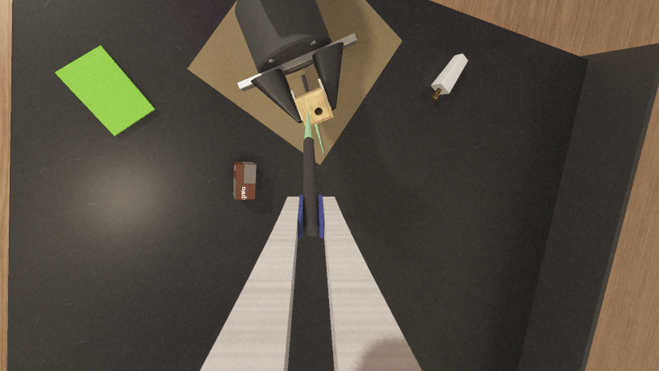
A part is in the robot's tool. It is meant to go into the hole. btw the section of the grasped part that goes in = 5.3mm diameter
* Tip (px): (307, 111)
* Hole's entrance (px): (318, 111)
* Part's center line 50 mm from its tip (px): (308, 140)
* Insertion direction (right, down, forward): [-0.02, -0.29, 0.96]
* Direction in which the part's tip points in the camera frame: [-0.02, -0.51, 0.86]
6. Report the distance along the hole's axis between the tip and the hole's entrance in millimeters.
Unclear from nearly end-on: roughly 0 to 13 mm. A look from the side would settle it.
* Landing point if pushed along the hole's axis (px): (307, 110)
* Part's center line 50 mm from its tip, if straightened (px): (309, 120)
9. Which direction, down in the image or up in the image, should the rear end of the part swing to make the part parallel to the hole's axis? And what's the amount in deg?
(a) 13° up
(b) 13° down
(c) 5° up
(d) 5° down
a
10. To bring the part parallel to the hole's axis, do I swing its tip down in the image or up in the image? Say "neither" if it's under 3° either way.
Down
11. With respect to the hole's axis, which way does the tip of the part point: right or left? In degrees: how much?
0°
